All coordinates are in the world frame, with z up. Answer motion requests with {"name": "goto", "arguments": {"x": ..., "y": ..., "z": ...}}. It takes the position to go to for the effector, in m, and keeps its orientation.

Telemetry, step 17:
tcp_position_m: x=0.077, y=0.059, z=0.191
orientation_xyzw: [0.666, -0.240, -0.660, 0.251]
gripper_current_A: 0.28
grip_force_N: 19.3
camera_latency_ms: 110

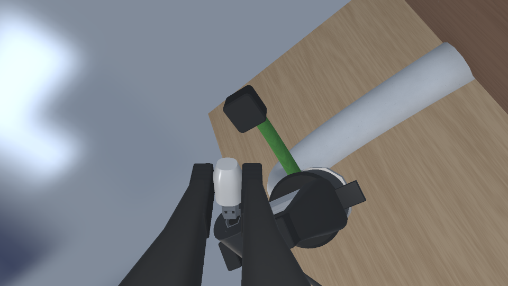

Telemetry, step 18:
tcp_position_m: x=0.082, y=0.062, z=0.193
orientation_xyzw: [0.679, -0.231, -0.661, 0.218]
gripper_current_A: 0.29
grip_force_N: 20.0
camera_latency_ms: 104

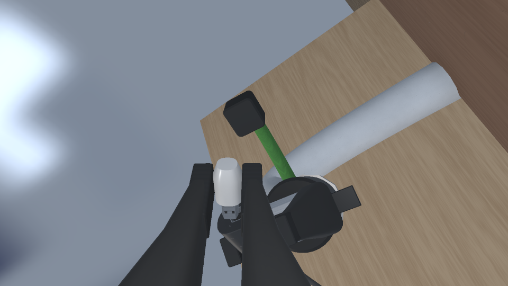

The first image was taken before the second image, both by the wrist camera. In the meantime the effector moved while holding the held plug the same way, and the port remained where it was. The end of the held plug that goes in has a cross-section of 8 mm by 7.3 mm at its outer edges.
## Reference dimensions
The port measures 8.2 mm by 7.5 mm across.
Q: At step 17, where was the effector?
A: x=0.077, y=0.059, z=0.191
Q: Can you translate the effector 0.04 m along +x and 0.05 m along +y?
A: {"name": "goto", "arguments": {"x": 0.122, "y": 0.112, "z": 0.193}}
